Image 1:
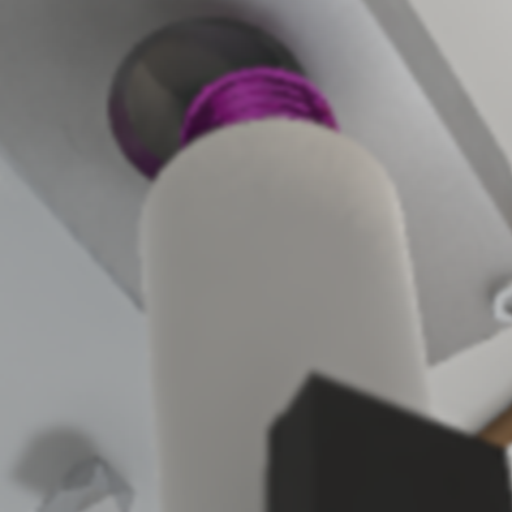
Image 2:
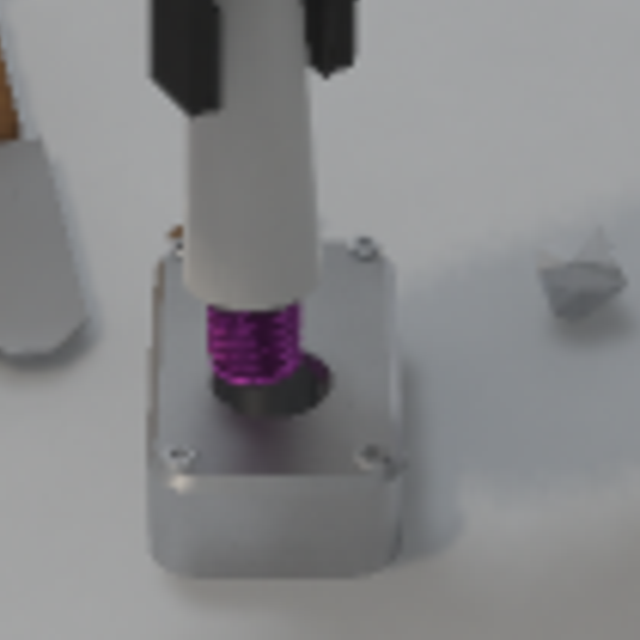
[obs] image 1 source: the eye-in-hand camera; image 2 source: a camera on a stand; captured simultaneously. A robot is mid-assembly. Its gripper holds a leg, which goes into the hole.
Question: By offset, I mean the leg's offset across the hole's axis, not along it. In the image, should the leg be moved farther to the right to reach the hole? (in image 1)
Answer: No
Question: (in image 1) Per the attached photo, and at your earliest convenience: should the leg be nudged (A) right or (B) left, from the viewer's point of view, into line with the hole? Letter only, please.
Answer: B
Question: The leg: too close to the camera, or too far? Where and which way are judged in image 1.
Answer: Too far
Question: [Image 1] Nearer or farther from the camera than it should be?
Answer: farther
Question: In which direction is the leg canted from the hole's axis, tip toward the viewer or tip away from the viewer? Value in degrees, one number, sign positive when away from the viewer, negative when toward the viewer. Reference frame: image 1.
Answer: -1
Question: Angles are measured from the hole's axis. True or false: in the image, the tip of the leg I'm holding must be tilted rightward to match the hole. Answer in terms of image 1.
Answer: True
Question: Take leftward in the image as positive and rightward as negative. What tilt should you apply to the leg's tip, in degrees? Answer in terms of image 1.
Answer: -2°
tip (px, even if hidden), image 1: (259, 134)
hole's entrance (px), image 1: (210, 110)
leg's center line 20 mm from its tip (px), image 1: (273, 250)
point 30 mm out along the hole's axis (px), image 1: (205, 289)
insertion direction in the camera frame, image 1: [-0.04, -0.62, 0.78]
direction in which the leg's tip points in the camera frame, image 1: [-0.08, -0.64, 0.77]
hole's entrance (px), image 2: (271, 381)
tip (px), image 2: (254, 361)
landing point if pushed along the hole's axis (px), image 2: (254, 364)
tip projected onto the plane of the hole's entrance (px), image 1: (259, 130)
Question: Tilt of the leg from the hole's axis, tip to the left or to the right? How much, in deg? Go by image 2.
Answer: right, 1 degree
